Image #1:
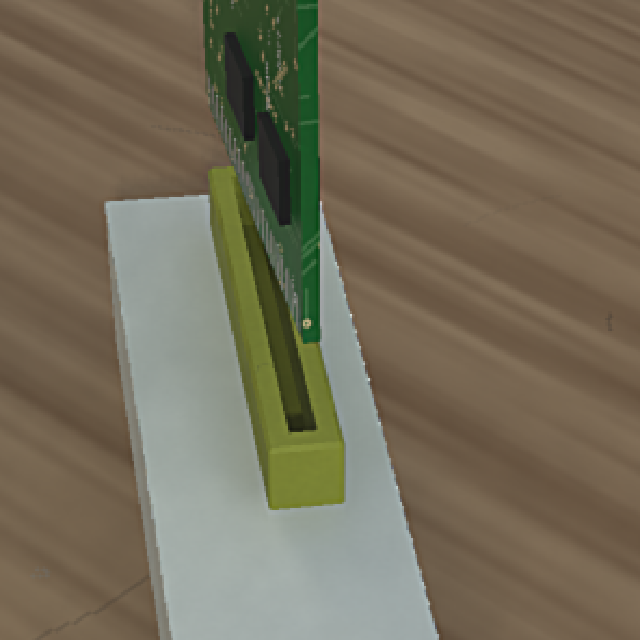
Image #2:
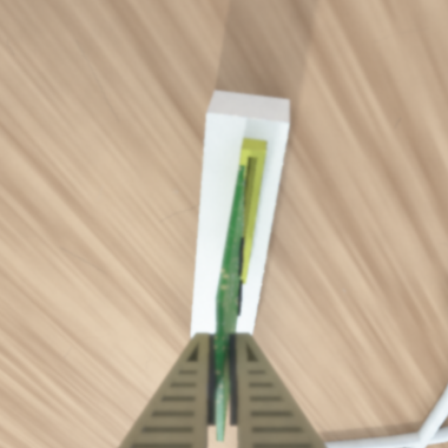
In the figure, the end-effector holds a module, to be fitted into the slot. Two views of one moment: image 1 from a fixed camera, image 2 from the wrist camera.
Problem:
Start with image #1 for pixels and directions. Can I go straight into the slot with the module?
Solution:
No. Turn the module 5° clockwise, as seen from its tail end. Shift the module 0.8 mm right and 1.6 mm to the near side. Then push it straight in.
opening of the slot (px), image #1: (271, 295)
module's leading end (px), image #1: (260, 215)
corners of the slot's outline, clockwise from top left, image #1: (231, 176), (256, 174), (317, 430), (288, 433)
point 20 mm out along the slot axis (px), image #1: (266, 113)
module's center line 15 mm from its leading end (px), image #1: (256, 74)
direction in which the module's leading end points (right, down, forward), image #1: [-0.05, 0.72, 0.69]
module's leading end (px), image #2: (240, 232)
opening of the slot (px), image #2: (243, 223)
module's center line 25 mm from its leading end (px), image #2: (232, 289)
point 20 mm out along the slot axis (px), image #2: (238, 263)
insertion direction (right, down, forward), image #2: [0.10, -0.61, 0.79]
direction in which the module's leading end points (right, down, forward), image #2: [0.10, -0.61, 0.79]
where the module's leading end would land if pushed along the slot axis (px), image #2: (242, 217)
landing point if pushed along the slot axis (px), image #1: (262, 285)

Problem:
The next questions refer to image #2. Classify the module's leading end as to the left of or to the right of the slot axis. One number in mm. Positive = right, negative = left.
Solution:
-0.6

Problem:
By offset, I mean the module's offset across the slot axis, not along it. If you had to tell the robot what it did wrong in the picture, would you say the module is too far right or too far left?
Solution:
I'd say it's too far left.
